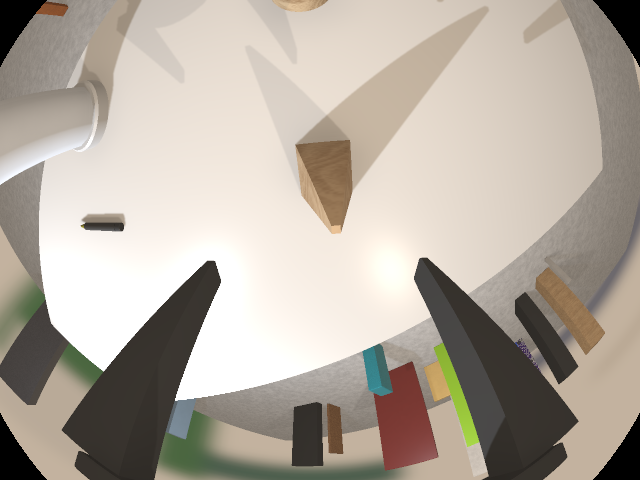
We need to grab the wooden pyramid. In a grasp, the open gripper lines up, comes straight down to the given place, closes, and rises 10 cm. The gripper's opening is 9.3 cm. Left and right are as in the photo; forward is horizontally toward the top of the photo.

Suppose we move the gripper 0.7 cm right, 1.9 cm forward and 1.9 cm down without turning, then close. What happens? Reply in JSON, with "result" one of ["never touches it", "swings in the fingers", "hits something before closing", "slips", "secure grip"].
{"result": "secure grip"}

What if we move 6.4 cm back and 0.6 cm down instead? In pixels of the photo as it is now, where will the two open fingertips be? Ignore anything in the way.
(248, 339) and (388, 337)

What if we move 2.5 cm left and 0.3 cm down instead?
(178, 265) and (363, 265)

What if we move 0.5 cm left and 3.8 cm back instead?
(227, 322) and (390, 321)

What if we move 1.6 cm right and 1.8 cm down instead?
(257, 250) and (430, 247)

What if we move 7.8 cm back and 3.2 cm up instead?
(243, 399) and (394, 397)

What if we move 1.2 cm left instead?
(196, 269) and (393, 269)

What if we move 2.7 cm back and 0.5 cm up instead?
(229, 316) and (406, 314)

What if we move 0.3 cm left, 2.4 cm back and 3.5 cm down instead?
(241, 267) and (385, 266)
